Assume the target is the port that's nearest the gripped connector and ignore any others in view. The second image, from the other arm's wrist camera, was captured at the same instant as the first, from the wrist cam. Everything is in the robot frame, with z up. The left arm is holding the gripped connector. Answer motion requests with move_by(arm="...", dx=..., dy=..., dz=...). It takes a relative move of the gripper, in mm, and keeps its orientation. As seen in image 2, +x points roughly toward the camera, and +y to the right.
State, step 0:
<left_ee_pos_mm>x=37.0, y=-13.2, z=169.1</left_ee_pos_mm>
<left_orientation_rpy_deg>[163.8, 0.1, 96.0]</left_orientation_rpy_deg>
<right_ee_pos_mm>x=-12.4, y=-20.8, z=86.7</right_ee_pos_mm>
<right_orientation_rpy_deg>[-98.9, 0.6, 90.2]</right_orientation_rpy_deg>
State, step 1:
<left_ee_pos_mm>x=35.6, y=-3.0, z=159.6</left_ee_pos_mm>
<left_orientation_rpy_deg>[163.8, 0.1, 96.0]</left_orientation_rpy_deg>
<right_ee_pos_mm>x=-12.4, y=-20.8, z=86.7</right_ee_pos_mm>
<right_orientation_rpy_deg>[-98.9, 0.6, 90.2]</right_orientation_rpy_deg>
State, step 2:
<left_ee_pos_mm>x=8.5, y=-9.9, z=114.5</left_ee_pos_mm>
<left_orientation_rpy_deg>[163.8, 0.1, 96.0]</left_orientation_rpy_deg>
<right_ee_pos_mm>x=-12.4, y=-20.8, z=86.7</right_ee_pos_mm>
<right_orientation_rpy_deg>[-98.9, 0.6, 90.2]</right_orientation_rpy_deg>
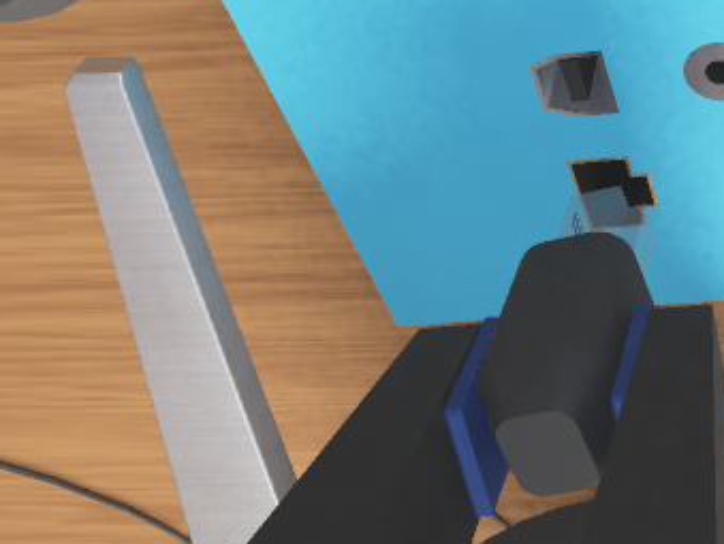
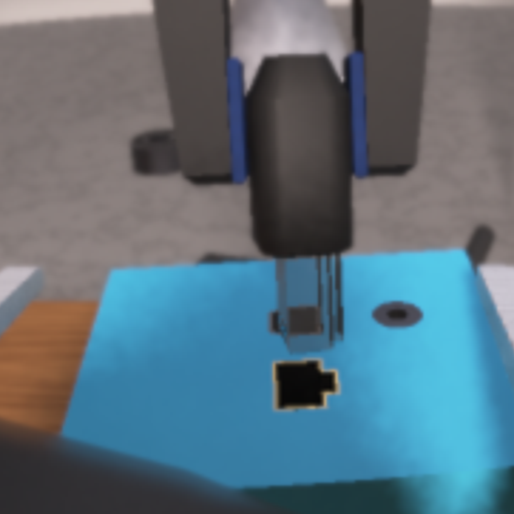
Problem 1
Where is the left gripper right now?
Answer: x=8.5, y=-9.9, z=114.5
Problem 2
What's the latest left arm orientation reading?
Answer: [163.8, 0.1, 96.0]
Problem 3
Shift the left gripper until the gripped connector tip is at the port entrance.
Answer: move_by(arm="left", dx=1.2, dy=-1.3, dz=-7.4)
